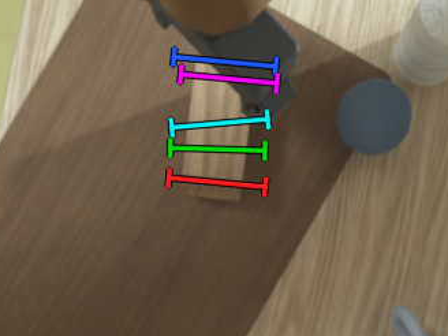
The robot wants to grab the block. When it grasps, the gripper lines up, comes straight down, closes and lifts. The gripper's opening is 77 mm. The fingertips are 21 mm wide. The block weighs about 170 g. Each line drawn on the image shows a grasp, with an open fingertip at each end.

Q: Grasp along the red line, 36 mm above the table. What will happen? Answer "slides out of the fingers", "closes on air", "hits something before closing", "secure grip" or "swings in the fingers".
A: secure grip
